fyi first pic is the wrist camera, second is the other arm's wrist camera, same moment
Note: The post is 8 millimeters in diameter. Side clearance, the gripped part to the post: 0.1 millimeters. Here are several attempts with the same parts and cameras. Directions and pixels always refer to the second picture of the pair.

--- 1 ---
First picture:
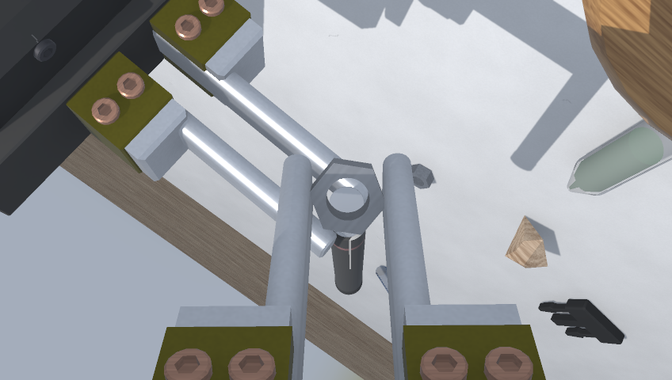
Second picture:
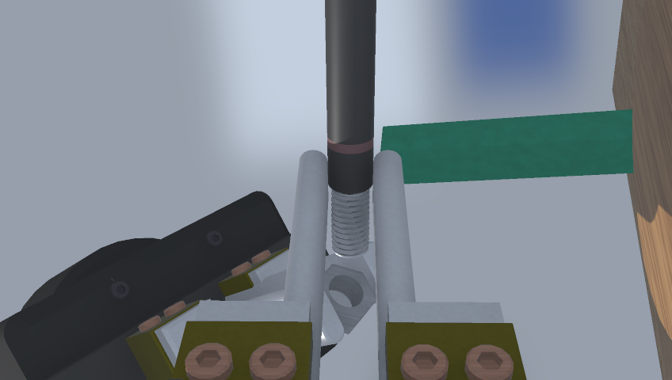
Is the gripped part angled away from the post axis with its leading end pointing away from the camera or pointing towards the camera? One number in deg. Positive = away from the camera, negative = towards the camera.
-20
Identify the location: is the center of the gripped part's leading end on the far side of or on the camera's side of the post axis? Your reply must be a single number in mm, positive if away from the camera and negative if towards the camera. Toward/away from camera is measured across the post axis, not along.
1.0
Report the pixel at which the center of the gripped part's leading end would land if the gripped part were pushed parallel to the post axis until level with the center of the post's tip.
(346, 245)

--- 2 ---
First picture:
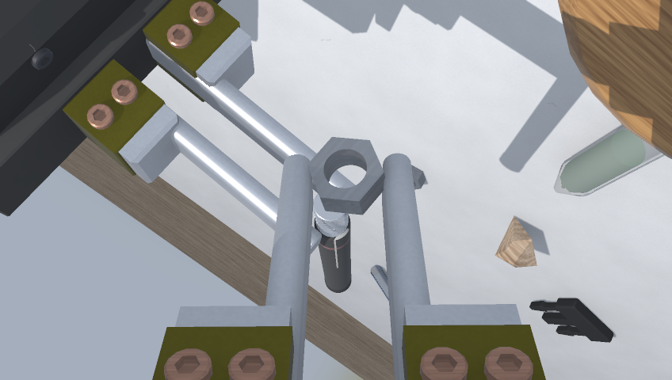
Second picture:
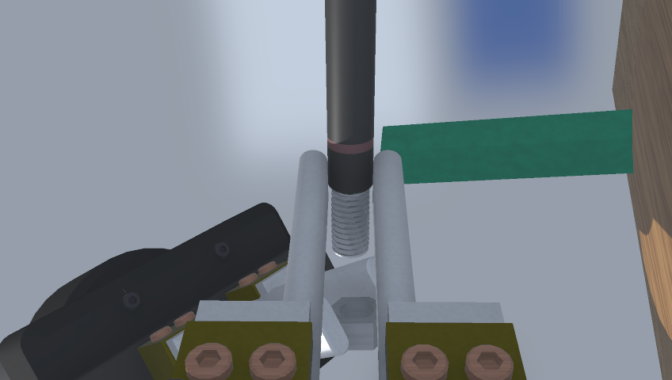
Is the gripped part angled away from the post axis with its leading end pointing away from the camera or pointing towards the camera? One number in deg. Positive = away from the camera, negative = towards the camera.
10
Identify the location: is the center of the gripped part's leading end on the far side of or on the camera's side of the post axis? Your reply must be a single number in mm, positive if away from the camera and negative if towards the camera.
4.5
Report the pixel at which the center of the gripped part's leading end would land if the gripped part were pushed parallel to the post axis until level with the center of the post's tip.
(357, 237)

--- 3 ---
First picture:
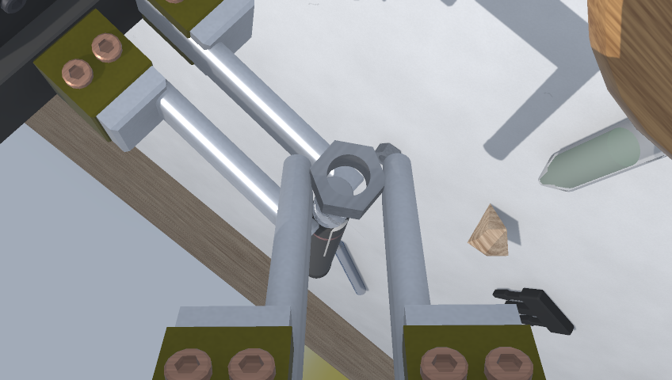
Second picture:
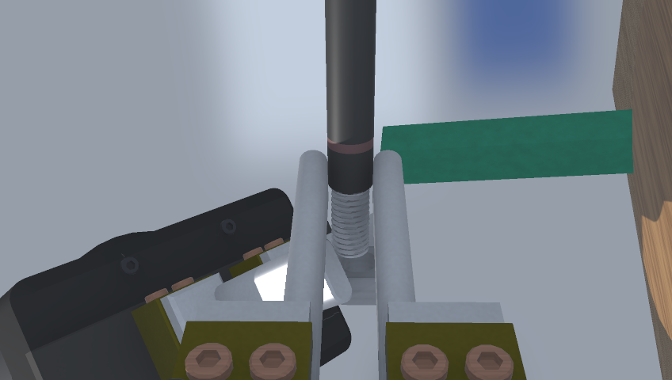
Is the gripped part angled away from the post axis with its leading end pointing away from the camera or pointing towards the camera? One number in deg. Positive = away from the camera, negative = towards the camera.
1
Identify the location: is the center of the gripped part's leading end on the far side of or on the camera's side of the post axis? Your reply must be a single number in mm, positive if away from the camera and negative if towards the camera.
0.9
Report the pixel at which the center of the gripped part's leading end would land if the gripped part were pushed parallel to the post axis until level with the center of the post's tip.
(359, 246)

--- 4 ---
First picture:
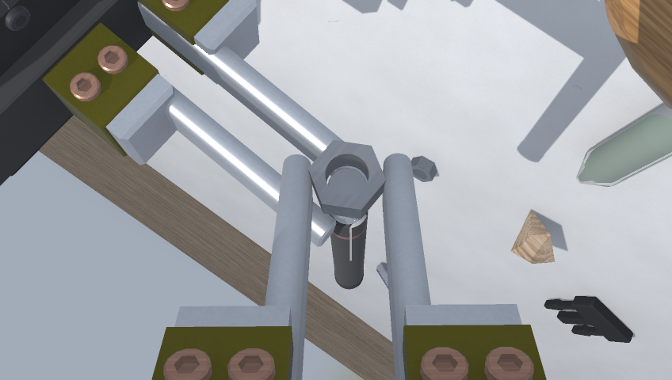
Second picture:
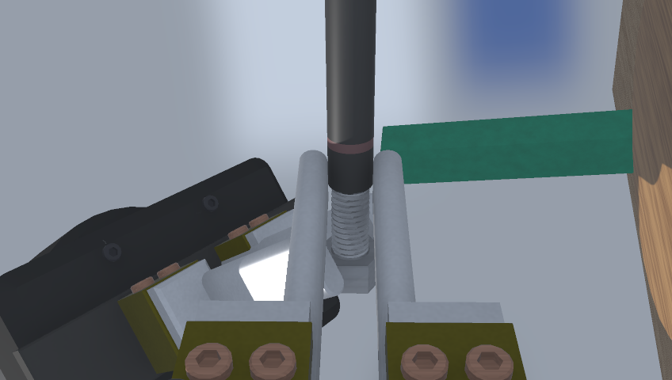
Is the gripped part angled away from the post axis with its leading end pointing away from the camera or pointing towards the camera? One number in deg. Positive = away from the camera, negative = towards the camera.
0
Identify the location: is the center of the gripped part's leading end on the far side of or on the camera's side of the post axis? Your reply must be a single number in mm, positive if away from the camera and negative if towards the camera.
0.0
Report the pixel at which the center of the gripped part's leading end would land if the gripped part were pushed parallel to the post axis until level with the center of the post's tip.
(350, 248)
